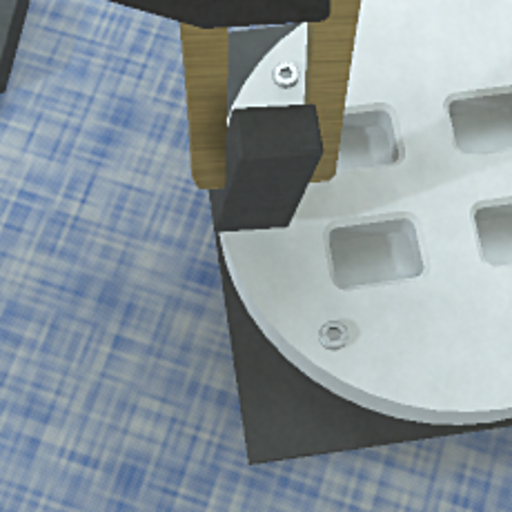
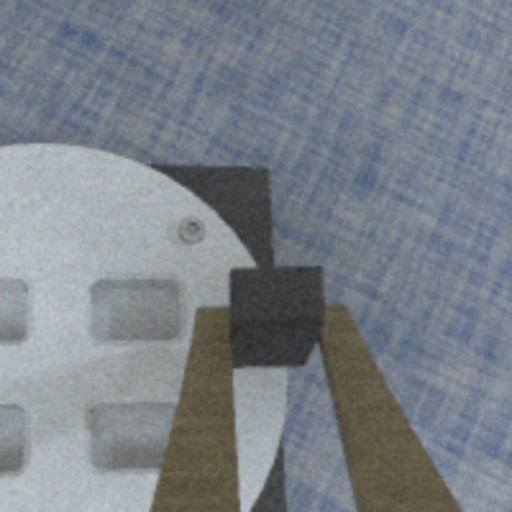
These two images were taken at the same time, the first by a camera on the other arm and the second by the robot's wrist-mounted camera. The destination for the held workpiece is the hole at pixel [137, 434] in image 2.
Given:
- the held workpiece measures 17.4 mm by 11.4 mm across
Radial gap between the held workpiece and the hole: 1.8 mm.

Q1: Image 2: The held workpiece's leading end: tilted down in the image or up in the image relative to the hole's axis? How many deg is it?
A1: 0 degrees

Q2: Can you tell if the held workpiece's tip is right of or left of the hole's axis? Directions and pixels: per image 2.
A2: right

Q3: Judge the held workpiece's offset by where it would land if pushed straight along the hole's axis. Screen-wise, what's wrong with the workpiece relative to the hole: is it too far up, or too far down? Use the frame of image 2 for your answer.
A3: It's too far up on the screen.

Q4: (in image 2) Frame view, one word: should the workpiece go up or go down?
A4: down

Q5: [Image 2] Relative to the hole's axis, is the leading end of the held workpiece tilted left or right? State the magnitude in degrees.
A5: right, 8 degrees

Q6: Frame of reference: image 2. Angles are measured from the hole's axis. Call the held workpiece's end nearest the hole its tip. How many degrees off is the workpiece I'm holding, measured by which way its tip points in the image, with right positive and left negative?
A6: 8°

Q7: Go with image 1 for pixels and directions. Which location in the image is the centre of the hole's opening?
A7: (353, 138)

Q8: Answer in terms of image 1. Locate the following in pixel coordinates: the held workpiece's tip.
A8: (248, 208)

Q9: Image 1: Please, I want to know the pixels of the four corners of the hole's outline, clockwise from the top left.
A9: (306, 116), (389, 106), (401, 160), (316, 171)

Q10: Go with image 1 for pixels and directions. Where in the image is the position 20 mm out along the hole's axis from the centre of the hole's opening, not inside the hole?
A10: (360, 100)

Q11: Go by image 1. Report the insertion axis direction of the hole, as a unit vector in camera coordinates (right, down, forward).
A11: [0.00, 0.40, 0.92]

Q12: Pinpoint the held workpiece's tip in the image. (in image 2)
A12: (266, 343)

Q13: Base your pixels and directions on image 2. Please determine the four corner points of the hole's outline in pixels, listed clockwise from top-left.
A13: (90, 402), (182, 400), (184, 466), (90, 469)

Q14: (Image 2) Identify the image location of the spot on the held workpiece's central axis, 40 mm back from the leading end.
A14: (277, 296)

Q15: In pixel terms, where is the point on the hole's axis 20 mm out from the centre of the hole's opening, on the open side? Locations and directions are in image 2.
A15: (142, 423)

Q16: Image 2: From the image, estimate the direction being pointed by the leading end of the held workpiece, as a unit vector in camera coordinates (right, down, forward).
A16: [-0.02, 0.26, 0.96]

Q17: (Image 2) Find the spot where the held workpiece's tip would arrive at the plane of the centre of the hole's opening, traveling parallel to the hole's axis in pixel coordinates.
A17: (258, 352)

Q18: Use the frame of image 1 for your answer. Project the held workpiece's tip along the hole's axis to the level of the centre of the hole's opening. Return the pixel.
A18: (248, 224)
